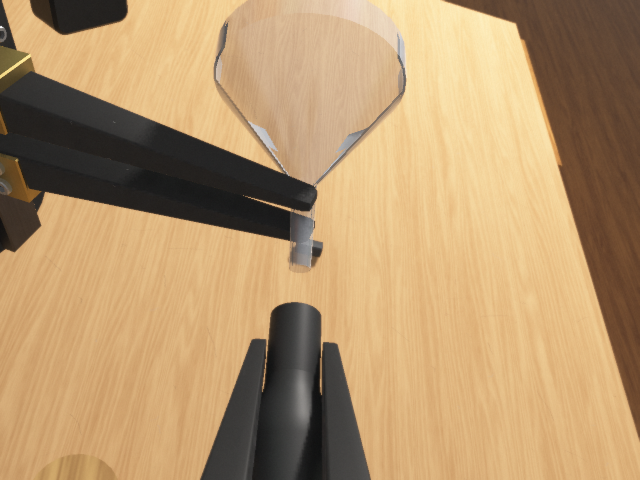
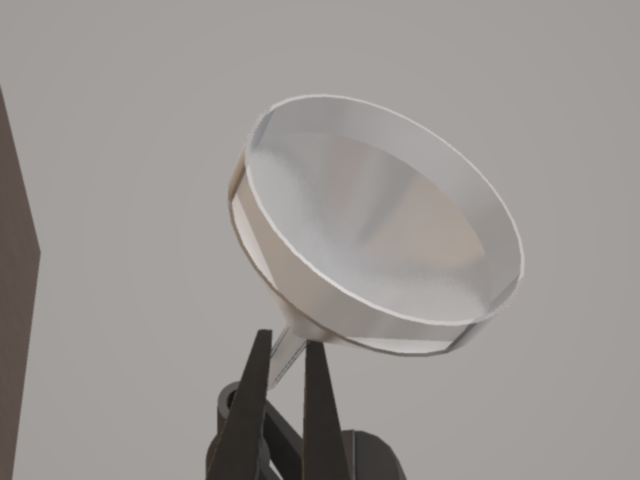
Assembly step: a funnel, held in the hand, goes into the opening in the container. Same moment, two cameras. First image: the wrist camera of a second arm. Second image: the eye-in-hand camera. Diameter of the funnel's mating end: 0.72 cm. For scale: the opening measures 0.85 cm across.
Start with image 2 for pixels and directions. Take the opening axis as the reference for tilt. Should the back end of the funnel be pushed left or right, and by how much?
Left, 16.2°
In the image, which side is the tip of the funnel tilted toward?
Left
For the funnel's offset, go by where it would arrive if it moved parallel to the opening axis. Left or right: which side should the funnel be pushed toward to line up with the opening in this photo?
left
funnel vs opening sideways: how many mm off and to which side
5.9 mm, right
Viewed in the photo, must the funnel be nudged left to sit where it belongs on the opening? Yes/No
Yes
